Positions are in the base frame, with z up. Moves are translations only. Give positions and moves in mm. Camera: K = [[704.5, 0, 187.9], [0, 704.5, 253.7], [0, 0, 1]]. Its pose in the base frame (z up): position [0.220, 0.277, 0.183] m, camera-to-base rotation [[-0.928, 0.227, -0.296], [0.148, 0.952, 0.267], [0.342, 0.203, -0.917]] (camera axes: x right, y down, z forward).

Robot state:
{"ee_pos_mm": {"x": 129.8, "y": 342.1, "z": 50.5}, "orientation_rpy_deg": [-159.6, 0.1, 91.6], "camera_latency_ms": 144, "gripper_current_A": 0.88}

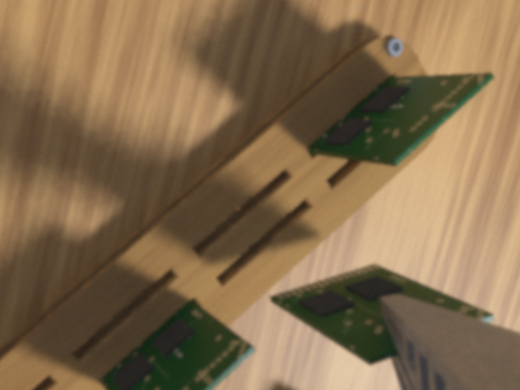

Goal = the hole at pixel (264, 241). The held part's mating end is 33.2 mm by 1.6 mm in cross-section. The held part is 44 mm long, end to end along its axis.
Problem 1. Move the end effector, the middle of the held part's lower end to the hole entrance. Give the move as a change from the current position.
{"x": 9.9, "y": -11.1, "z": -13.3}
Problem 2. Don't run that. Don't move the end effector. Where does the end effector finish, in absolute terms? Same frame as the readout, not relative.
{"x": 129.8, "y": 342.1, "z": 50.5}
